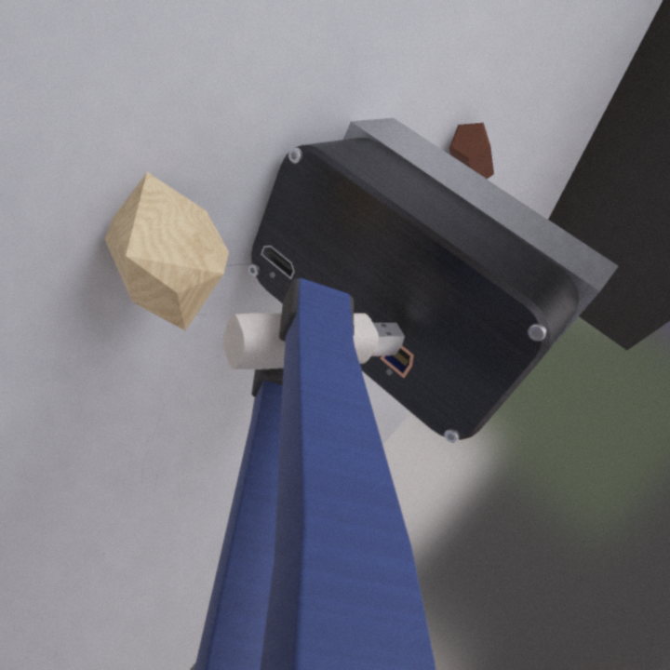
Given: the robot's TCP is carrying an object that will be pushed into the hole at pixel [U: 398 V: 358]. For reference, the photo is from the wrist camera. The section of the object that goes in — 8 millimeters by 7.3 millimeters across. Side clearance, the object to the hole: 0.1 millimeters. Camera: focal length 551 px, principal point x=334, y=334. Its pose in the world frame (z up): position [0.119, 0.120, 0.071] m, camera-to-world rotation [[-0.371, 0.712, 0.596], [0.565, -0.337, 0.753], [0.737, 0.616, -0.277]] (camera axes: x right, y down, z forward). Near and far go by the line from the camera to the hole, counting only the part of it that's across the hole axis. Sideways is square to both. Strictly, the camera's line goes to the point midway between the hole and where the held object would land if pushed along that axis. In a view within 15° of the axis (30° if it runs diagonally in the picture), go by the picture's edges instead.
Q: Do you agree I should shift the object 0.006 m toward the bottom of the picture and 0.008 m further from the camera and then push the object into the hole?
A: No. Swing the object's rear end 26 degrees toward the bottom of the picture and 9 degrees nearer to the camera, pivoting on its leading end. Turn it 3 degrees anticlockwise, as seen from its rear end. Then make that move, and push it straight in.
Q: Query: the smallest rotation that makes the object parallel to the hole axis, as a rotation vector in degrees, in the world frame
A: [-27, 0, 0]
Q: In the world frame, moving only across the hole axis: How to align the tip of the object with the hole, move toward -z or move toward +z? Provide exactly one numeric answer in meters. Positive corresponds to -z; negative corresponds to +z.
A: -0.003
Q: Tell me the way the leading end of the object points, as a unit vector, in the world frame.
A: [0.00, 0.89, 0.46]
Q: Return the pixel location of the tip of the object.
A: x=395, y=337
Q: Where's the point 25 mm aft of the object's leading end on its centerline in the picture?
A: x=327, y=339
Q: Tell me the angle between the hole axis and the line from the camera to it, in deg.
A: 37
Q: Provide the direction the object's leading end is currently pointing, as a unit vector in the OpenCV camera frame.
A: [0.84, -0.02, 0.54]
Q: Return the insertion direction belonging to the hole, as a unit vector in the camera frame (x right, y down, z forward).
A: [0.56, -0.34, 0.75]
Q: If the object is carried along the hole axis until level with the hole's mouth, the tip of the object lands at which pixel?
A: x=403, y=332
